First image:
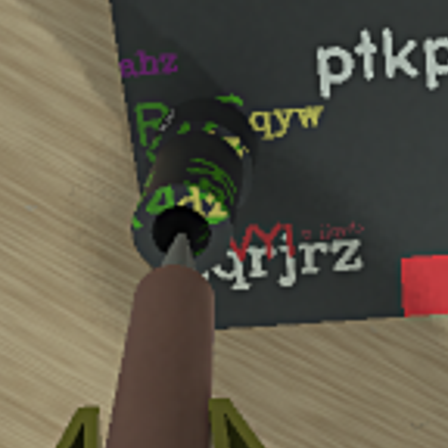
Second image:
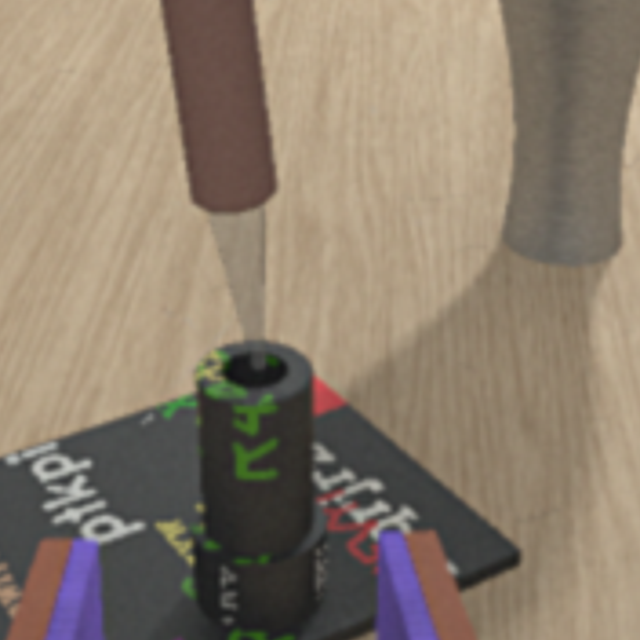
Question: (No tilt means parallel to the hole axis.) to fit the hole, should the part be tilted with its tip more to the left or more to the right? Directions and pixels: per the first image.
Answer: right
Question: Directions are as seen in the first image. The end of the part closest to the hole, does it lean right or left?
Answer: It leans left.
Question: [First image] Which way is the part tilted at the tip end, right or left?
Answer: Left
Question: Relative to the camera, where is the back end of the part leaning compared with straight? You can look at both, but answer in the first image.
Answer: Toward the camera
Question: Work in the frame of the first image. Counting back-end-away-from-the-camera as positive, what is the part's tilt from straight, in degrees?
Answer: -5 degrees
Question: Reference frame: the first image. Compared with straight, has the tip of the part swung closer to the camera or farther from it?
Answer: farther
